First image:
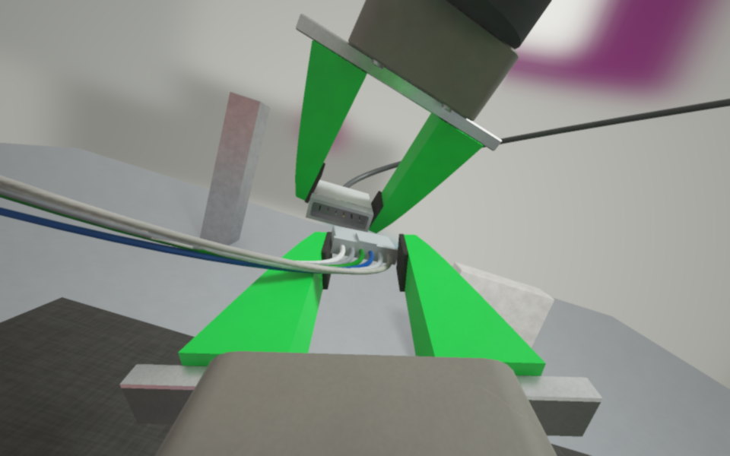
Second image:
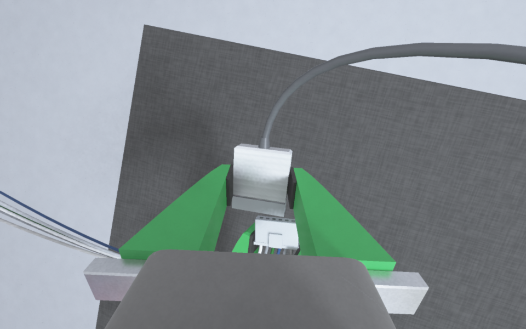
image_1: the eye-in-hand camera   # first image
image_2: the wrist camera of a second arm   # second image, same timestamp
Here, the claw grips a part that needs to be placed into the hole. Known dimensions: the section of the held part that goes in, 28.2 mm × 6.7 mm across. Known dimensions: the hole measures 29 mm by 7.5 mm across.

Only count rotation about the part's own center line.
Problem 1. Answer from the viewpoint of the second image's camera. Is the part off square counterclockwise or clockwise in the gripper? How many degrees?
Counterclockwise, 14°

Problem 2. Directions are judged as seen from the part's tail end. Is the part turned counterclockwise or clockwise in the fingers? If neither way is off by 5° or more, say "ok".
Clockwise
